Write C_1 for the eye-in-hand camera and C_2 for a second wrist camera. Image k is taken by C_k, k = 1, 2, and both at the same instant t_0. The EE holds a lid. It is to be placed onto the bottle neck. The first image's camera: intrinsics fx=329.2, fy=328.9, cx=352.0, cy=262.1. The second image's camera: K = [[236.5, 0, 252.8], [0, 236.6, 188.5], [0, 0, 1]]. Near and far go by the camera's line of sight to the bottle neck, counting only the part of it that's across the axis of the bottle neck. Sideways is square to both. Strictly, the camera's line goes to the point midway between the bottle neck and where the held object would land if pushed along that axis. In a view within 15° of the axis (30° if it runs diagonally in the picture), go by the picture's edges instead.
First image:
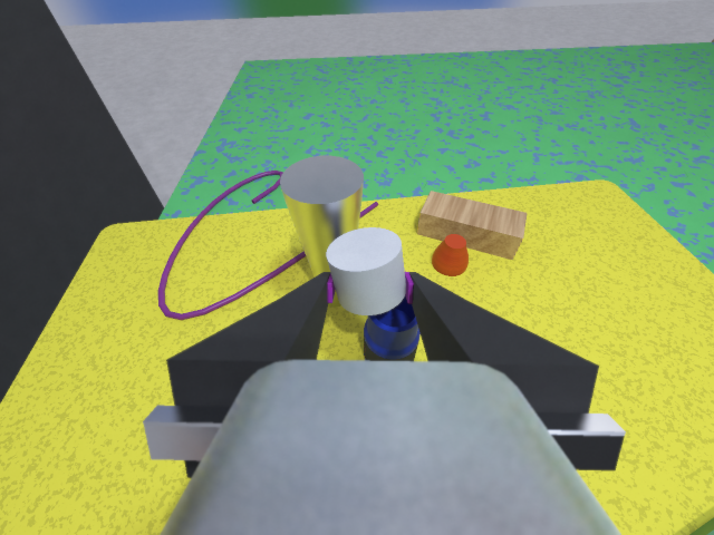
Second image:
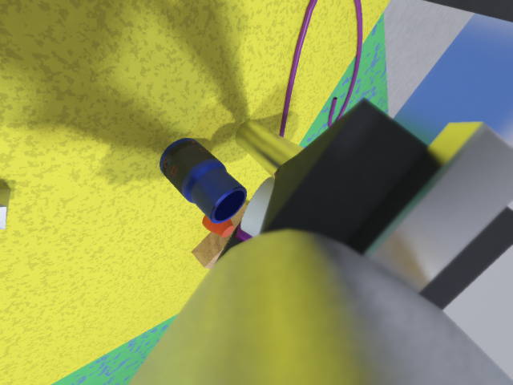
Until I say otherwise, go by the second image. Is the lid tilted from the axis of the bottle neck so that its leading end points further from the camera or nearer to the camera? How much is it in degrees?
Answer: 8.4° nearer

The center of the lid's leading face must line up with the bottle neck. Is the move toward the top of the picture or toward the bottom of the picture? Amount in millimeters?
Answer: 12 mm down

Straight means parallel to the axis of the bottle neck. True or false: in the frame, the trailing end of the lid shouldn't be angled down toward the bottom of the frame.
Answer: False

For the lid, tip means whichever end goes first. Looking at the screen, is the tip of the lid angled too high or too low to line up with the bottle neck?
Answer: Too low

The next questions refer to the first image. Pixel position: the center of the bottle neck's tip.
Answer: (394, 307)

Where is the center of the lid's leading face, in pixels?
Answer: (371, 290)

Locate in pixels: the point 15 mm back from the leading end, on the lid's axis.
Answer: (367, 267)

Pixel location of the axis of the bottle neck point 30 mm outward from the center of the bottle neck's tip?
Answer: (399, 271)

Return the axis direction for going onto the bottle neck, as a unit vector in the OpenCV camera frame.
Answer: [0.03, 0.66, 0.75]

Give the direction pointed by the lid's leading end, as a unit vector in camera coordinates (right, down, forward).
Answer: [0.18, 0.79, 0.58]

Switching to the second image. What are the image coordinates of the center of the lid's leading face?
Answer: (257, 203)

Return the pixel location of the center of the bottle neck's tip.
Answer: (230, 206)

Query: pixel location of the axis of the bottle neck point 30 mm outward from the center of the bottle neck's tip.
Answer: (264, 240)

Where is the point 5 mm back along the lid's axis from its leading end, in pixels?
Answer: (264, 207)

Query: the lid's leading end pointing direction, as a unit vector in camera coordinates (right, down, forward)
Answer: [-0.84, -0.47, 0.28]

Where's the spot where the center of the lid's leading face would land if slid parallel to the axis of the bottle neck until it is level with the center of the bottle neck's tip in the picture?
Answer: (242, 189)

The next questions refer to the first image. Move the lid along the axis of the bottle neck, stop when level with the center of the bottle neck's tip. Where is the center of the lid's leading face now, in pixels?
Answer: (371, 305)
